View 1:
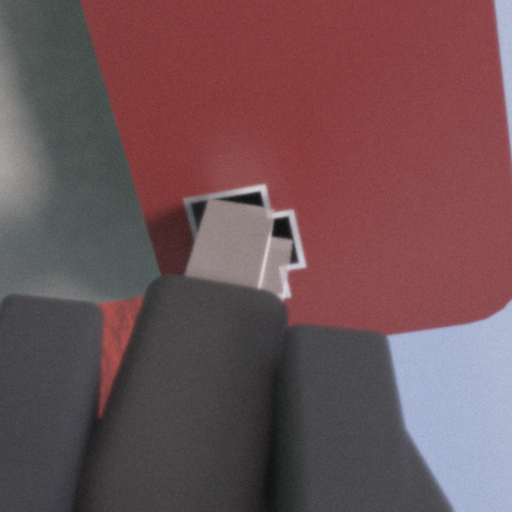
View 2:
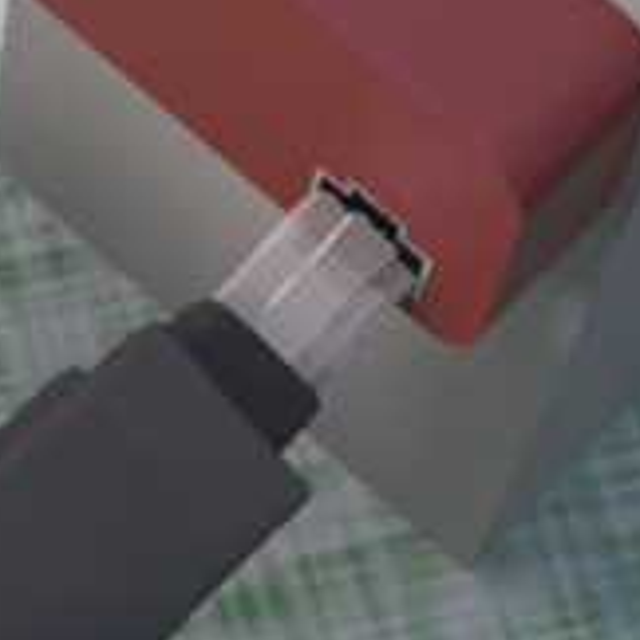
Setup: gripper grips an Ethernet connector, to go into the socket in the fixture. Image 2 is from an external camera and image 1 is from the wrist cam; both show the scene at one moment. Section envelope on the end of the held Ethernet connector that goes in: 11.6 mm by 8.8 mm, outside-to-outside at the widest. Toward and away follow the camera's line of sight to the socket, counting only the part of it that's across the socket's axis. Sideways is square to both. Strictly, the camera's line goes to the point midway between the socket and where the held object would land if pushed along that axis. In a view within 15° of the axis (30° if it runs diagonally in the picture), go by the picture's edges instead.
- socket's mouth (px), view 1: [238, 248]
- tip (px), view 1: [236, 250]
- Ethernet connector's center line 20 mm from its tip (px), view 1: [204, 378]
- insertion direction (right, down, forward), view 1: [0.08, -0.47, 0.88]
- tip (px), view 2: [360, 237]
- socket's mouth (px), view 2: [368, 233]
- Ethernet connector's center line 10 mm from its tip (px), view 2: [289, 316]
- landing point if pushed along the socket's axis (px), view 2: [366, 232]
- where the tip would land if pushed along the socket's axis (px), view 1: [236, 246]

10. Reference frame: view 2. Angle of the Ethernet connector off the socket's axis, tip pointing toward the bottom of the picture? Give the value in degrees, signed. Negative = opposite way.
-3

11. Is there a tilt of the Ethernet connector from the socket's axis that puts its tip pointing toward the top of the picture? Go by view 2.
yes

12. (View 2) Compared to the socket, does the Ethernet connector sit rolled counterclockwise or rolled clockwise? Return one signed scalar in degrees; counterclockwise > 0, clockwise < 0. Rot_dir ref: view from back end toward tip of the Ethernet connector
-18

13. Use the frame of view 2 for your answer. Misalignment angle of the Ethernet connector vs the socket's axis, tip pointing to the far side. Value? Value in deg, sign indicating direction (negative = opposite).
-5

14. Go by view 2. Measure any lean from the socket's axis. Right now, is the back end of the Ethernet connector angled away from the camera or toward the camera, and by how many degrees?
Away from the camera, 5 degrees
